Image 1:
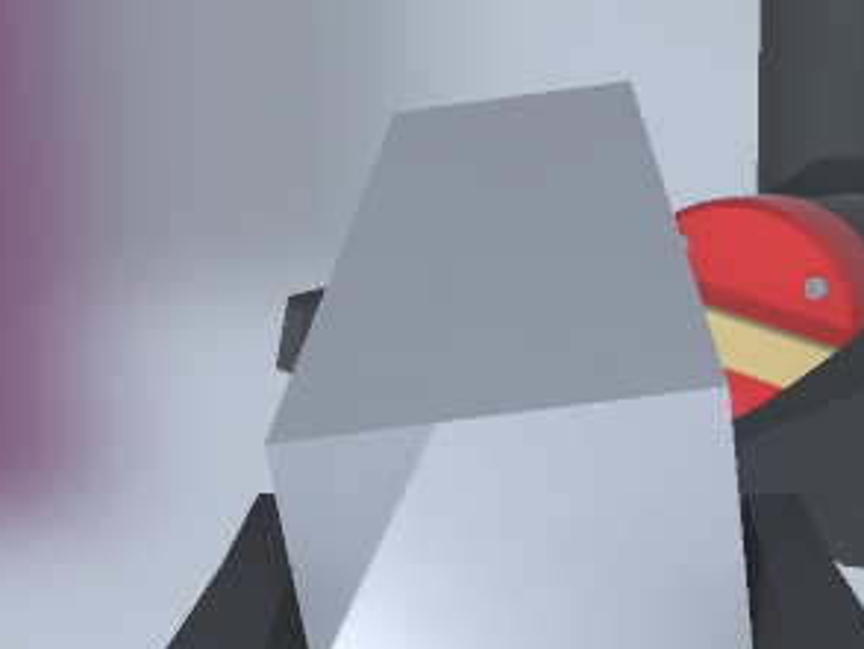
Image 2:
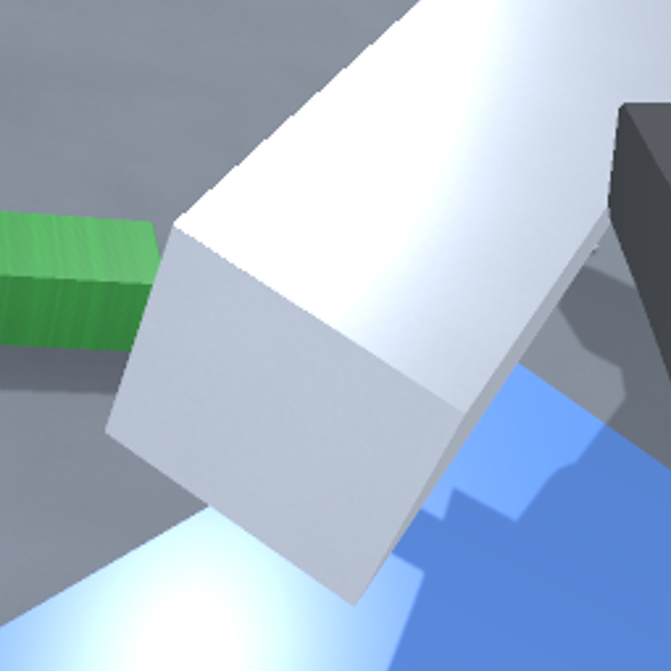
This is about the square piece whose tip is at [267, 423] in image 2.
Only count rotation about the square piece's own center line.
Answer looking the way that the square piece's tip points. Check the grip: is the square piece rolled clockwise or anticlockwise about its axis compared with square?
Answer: Anticlockwise

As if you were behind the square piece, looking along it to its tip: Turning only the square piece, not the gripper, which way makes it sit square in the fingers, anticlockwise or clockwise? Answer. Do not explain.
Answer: Clockwise

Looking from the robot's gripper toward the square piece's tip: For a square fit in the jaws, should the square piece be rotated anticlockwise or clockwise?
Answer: Clockwise
